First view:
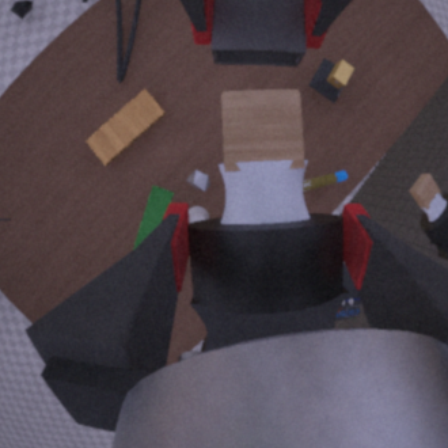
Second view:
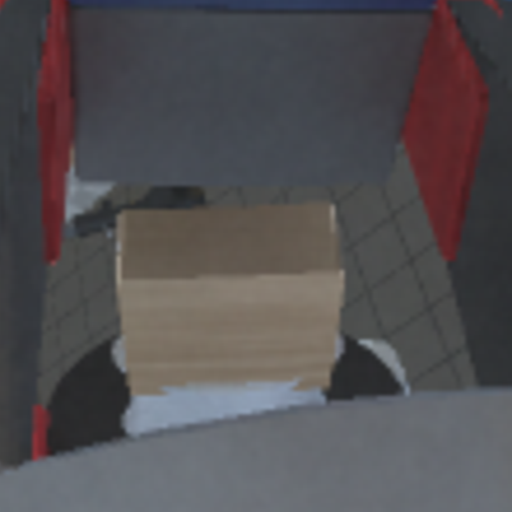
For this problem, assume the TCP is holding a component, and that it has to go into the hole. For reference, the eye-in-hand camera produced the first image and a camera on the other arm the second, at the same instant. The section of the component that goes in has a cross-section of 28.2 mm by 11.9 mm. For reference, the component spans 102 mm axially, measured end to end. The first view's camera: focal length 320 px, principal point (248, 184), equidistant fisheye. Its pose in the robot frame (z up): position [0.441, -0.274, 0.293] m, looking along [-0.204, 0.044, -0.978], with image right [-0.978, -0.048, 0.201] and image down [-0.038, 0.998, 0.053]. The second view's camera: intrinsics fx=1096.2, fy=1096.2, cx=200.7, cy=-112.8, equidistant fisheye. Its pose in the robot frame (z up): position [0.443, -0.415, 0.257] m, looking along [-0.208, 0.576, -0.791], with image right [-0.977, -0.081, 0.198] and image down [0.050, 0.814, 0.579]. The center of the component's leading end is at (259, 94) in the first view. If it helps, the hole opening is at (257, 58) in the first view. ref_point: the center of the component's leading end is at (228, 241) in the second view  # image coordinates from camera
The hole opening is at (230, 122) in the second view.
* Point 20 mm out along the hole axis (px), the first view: (257, 106)
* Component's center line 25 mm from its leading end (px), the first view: (263, 160)
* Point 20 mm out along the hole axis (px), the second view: (220, 222)
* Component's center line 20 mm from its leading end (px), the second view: (228, 327)
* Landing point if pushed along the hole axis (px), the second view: (238, 158)
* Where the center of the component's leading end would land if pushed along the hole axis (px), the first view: (260, 53)
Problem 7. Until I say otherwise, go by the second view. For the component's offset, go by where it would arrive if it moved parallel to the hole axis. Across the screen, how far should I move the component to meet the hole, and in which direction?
1.4 mm to the left
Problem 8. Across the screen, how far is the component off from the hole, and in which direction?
1.4 mm to the right
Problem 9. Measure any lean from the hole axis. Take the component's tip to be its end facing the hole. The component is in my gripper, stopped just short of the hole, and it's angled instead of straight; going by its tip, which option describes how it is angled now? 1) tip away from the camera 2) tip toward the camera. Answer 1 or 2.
1
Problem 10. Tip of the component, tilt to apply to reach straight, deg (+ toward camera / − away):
2°
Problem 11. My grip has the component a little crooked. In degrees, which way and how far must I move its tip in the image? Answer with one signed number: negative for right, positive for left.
-4°
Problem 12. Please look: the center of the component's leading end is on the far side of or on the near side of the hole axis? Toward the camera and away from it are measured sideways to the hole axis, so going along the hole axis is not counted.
Near side
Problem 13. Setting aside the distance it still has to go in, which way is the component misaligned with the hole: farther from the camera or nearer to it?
Nearer
